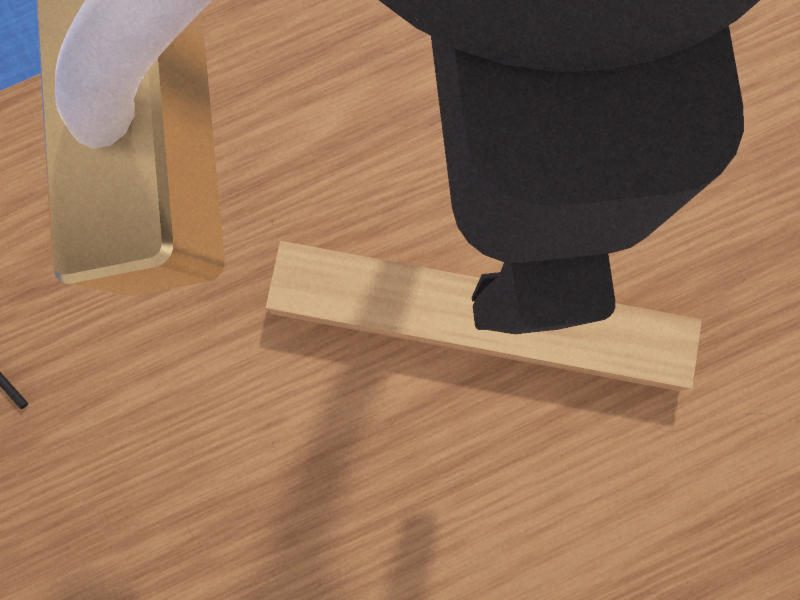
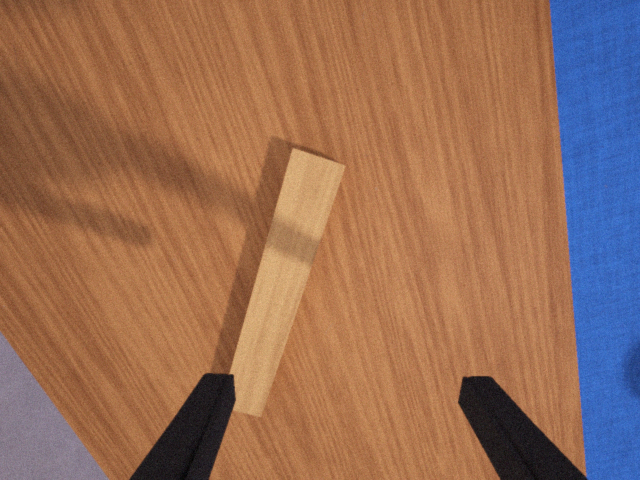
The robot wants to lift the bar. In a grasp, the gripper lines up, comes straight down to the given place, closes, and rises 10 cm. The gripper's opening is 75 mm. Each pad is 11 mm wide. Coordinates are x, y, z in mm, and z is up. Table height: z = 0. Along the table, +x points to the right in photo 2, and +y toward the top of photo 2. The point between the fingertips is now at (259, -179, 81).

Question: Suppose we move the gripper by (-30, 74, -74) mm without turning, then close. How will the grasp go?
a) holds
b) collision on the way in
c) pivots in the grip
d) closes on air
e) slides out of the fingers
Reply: a
